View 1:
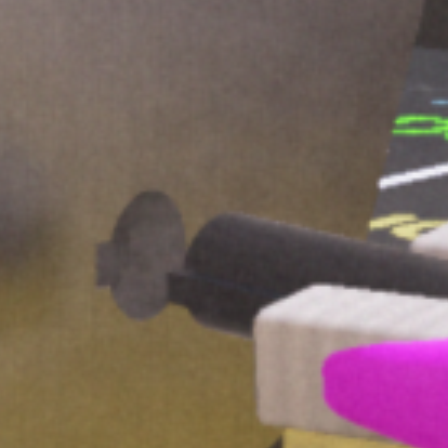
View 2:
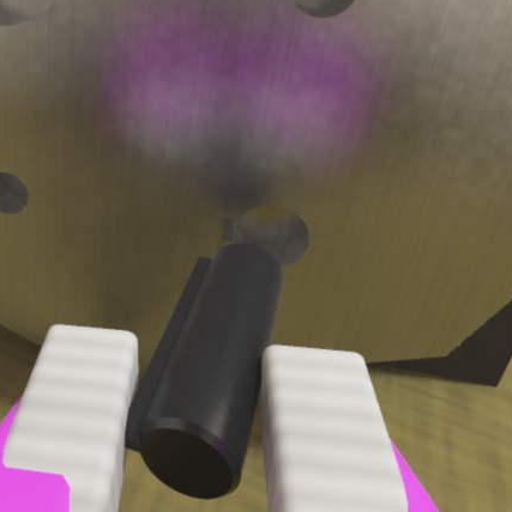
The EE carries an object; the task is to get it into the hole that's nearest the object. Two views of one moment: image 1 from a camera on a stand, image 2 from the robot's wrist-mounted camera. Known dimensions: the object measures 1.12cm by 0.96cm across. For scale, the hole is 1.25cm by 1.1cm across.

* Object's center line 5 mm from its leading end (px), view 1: (263, 280)
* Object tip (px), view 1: (219, 270)
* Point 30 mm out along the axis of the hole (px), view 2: (283, 406)
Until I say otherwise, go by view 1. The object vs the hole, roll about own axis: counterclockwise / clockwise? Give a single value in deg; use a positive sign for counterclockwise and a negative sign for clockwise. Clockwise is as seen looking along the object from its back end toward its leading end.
5
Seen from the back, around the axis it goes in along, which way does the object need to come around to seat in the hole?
Clockwise
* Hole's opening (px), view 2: (270, 237)
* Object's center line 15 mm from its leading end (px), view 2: (220, 352)
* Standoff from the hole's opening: 9.8 mm
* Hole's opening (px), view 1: (147, 255)
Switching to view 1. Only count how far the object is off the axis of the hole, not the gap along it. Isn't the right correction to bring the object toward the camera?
No
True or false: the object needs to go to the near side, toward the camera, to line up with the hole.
False
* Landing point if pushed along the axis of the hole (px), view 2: (246, 231)
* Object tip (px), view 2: (246, 271)
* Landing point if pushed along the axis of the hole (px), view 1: (121, 255)
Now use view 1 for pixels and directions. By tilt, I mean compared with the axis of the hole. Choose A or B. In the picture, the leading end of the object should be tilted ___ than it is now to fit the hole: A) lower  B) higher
A
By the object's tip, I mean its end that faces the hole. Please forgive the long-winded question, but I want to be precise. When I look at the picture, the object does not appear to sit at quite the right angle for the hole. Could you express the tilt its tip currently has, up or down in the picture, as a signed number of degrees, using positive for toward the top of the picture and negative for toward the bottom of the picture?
+4°
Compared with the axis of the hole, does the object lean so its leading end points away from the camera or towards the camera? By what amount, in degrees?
10° away
